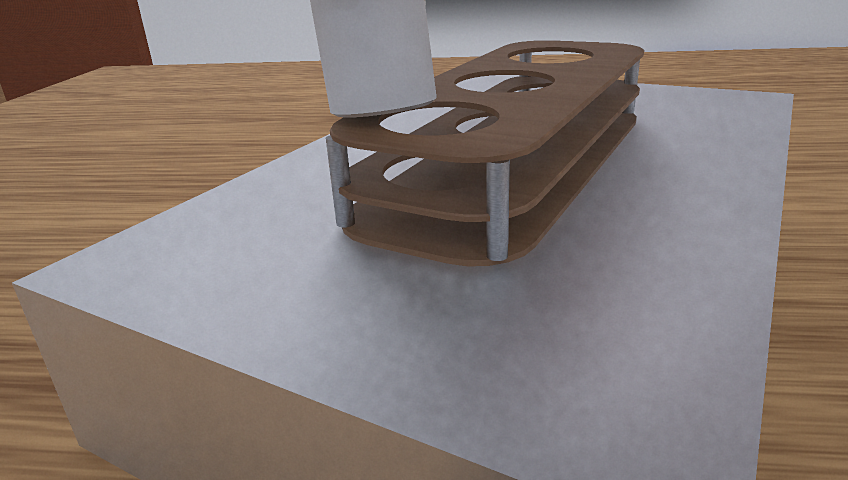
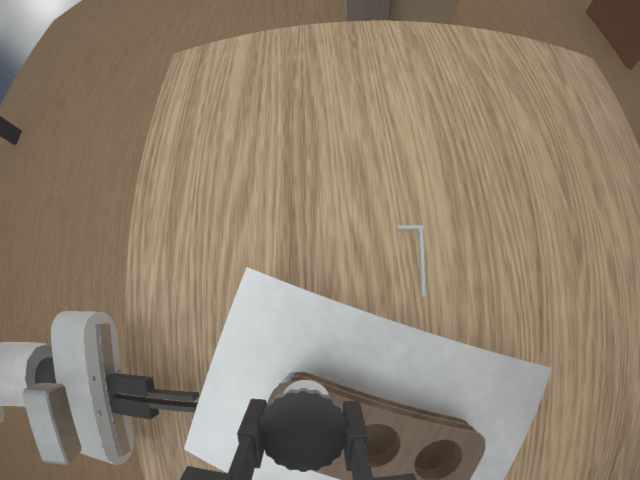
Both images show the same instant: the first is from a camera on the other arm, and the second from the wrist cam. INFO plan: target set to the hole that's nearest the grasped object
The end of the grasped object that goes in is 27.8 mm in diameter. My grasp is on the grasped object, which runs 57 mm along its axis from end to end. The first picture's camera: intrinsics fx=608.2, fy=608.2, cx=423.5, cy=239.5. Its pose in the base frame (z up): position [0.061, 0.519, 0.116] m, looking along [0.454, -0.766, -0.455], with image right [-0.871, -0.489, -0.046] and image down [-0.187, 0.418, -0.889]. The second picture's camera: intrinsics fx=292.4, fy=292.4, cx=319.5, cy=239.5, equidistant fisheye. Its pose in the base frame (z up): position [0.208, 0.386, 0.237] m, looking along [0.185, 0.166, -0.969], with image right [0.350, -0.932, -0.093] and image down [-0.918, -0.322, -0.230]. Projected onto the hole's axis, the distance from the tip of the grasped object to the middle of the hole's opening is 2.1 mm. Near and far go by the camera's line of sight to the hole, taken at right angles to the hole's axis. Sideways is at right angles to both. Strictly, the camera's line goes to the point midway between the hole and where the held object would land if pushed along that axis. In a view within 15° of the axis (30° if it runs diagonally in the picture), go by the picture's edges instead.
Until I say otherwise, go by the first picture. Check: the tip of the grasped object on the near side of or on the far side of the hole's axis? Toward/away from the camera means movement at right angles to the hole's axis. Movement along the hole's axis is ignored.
Far side

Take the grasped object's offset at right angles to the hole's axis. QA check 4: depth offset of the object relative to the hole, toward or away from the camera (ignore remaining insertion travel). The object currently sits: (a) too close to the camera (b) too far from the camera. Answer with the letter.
b

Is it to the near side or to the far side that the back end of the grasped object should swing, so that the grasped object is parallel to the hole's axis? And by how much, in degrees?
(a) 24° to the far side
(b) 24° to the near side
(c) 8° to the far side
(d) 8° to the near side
d

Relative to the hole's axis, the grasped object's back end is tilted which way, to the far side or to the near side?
Far side

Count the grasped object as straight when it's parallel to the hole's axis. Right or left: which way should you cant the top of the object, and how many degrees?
Right, 5 degrees
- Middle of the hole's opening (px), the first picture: [438, 116]
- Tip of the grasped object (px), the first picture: [384, 108]
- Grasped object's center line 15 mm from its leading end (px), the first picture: [375, 48]
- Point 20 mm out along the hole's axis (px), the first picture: [435, 35]
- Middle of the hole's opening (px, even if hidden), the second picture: [305, 423]
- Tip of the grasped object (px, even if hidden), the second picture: [305, 402]
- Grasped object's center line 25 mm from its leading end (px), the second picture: [304, 413]
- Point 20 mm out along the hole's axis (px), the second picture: [299, 437]
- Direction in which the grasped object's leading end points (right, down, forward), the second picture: [-0.03, 0.33, 0.94]
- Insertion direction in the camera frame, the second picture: [0.09, 0.23, 0.97]
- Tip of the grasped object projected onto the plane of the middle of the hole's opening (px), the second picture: [306, 401]
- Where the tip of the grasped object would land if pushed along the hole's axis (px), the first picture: [384, 116]
